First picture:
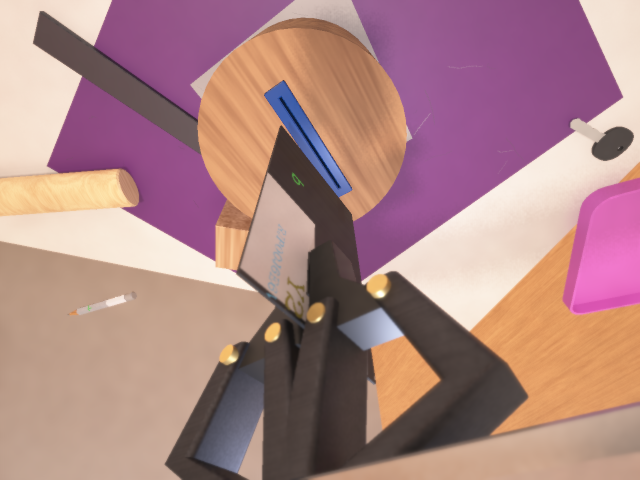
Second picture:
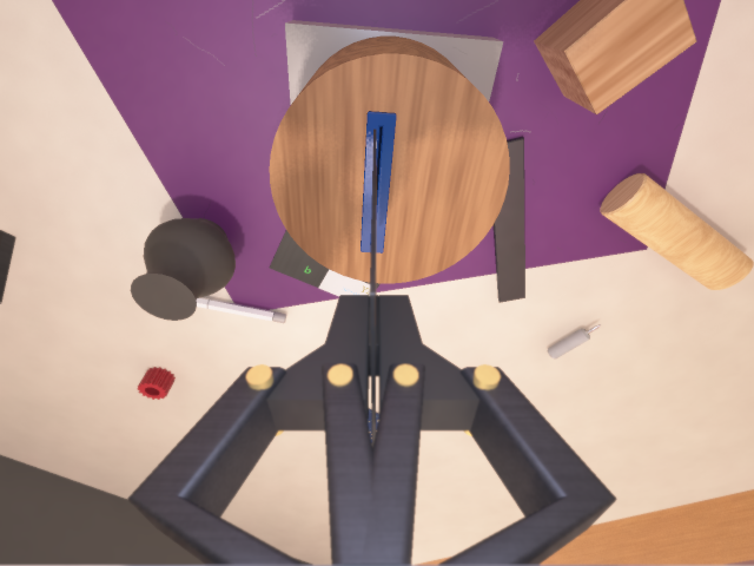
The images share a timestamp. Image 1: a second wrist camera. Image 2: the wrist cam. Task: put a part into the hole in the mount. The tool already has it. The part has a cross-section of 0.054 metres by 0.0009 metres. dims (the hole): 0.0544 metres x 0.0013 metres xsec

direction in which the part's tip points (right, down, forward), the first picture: [0.00, -0.62, 0.78]
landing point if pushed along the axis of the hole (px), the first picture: [319, 155]
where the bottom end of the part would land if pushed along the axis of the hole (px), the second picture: [375, 180]
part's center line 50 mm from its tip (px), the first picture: [319, 243]
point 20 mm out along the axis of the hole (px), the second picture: [376, 213]
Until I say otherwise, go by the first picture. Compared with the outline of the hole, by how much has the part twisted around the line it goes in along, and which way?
Anticlockwise, 4°.
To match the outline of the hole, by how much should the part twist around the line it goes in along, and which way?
Clockwise, 4°.
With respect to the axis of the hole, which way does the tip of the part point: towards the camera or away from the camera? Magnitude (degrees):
0 degrees
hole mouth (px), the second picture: [376, 191]
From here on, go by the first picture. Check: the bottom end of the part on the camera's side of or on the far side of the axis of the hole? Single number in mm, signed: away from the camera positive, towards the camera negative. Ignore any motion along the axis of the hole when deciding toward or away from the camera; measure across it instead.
4
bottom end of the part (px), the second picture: [375, 202]
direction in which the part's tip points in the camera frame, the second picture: [0.00, -0.62, 0.78]
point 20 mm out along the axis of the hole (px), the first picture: [311, 164]
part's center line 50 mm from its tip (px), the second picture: [374, 284]
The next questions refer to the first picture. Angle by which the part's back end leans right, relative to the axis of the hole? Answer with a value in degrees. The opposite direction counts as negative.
0
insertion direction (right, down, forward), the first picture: [0.00, -0.62, 0.78]
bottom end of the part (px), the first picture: [319, 174]
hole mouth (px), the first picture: [312, 147]
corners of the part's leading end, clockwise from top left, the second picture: [373, 133], [376, 133], [376, 257], [374, 257]
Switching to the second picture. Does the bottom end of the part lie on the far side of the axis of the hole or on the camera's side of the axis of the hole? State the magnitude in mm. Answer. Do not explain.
camera's side, 5 mm
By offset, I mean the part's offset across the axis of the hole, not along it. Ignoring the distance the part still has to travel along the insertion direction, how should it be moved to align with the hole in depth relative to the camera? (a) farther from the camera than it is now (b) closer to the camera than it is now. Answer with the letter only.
a
